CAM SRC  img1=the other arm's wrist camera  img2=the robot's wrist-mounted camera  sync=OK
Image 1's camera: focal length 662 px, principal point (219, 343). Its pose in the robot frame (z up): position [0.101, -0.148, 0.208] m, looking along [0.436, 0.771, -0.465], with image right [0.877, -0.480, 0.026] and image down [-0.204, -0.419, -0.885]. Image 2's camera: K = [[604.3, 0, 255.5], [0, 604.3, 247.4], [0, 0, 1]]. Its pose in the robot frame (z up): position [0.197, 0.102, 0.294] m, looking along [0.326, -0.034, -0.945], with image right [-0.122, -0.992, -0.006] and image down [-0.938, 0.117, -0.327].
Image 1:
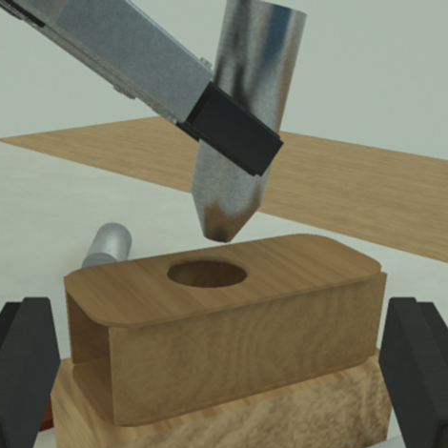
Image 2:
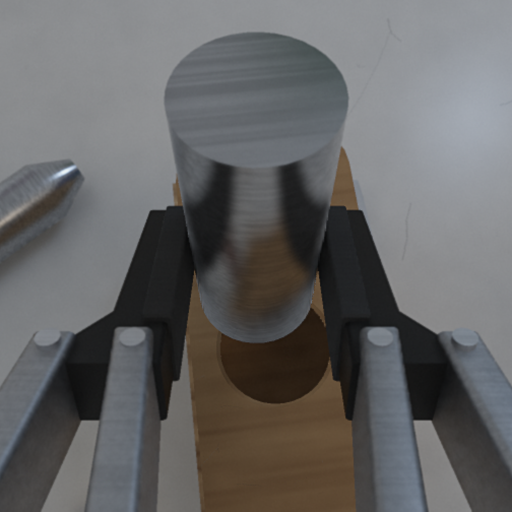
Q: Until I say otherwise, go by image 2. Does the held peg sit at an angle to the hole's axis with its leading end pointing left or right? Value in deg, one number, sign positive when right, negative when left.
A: 0
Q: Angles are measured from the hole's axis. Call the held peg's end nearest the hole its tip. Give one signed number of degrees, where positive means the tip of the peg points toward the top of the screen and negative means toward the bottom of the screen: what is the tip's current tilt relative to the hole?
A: -11
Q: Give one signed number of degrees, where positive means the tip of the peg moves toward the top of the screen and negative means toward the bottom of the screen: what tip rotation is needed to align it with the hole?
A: 11
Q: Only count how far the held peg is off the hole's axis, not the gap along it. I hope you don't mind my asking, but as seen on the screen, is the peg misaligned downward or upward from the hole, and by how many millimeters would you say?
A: Upward, 7 mm
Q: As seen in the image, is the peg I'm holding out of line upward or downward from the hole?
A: upward
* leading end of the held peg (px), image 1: (217, 238)
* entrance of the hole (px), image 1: (207, 271)
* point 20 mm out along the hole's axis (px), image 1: (207, 227)
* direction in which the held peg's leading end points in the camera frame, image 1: [-0.21, 0.89, 0.39]
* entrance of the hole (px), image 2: (275, 346)
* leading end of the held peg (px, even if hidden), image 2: (256, 317)
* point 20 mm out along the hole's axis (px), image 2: (276, 334)
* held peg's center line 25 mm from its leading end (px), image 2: (256, 279)
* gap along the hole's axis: 12 mm
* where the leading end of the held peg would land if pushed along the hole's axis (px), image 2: (256, 325)
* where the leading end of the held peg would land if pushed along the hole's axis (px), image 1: (216, 264)
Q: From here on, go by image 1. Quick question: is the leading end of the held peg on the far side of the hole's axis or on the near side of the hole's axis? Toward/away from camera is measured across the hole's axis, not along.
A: far side
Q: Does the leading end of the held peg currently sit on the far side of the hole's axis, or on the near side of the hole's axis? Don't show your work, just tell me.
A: far side
